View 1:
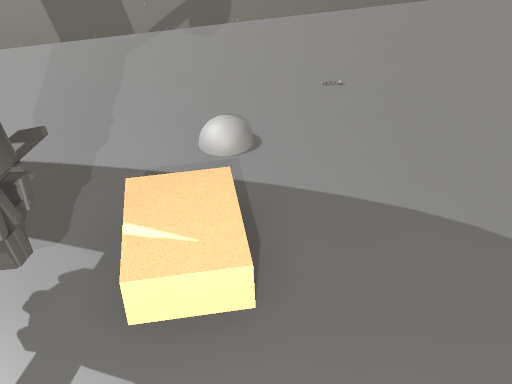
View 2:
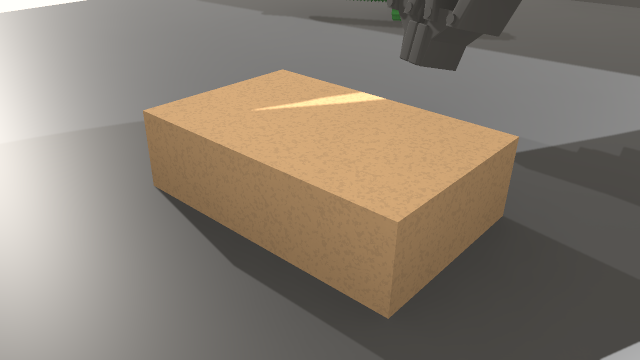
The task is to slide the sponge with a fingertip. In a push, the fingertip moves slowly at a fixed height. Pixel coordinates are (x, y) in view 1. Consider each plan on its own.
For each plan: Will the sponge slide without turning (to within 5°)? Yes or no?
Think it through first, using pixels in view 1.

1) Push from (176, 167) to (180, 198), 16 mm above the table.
Center of mass: (184, 237)
The line of the push goes through the center of mass.
That leaves almost no lever to turn it.
Answer: Yes

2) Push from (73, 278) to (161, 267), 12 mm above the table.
Center of mass: (184, 237)
Looking along the push, its line passes 22 mm right of the center of mass.
Pushing on the right turns it counterclockwise.
Answer: No
